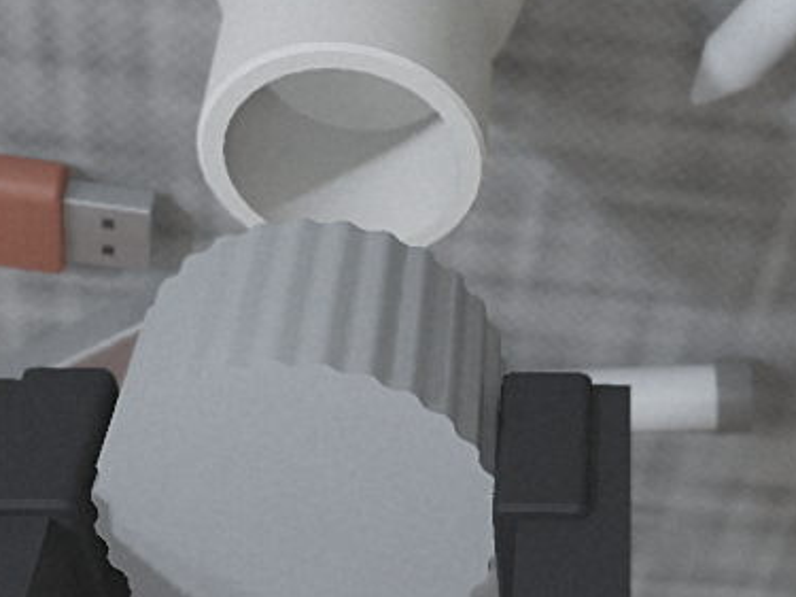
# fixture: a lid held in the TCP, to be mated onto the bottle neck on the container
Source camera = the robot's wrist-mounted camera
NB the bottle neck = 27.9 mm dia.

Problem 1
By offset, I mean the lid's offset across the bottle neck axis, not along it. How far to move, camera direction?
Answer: 5.1 mm toward the camera.
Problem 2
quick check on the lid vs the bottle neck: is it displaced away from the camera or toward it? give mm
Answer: away from the camera, 5.1 mm
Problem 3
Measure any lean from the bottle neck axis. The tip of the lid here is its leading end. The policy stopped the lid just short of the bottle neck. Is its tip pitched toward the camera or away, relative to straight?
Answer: Its tip is pitched away from the camera.
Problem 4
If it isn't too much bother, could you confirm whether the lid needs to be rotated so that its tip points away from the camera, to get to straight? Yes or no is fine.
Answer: No
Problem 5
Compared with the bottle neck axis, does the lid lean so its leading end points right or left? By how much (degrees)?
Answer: right, 1°
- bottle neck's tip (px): (343, 162)
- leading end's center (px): (325, 370)
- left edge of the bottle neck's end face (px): (202, 142)
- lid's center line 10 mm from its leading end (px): (313, 442)
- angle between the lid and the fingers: 10°
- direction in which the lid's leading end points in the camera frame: [-0.05, -0.60, 0.80]
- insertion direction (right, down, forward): [-0.04, -0.73, 0.68]
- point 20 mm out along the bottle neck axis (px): (323, 309)
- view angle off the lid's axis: 38°
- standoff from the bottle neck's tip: 22.7 mm
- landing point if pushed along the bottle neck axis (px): (347, 202)
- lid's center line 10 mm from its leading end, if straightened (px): (314, 456)
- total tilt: 10°
